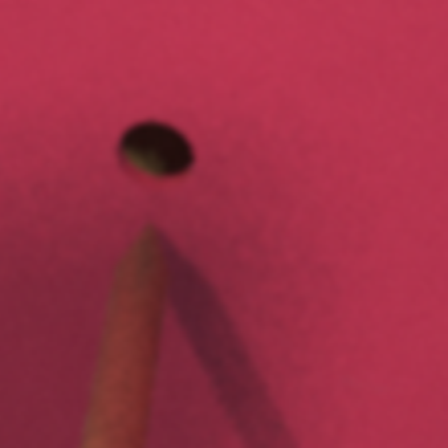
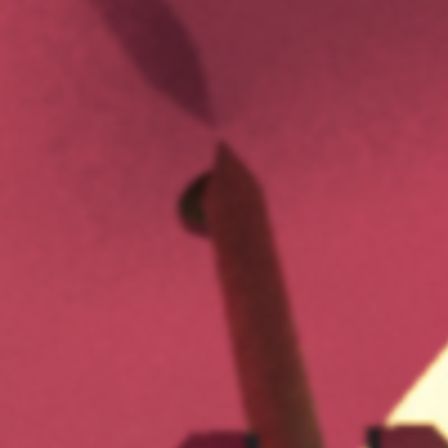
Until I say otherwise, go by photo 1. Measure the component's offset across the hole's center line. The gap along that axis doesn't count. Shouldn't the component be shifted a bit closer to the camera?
Yes

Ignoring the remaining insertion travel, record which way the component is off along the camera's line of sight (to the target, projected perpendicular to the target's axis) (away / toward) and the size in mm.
Away, 6.7 mm

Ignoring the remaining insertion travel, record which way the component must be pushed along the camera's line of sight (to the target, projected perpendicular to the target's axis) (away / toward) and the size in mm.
Toward, 6.7 mm

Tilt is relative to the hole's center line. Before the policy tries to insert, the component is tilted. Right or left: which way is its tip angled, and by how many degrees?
Left, 6 degrees

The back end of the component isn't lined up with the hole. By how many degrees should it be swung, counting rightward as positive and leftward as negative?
-6°

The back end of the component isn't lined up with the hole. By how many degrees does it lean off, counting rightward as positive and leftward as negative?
+6°
